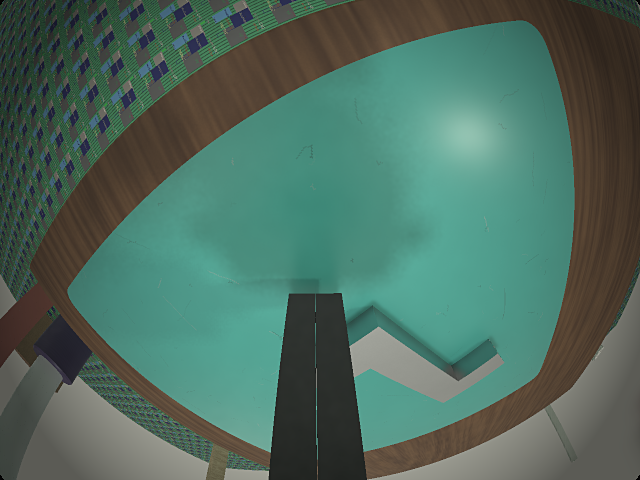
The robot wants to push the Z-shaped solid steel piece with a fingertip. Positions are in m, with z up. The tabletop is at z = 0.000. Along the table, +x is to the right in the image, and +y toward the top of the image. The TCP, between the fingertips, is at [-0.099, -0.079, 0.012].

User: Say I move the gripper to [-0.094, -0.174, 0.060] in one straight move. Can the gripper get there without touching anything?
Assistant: Yes.
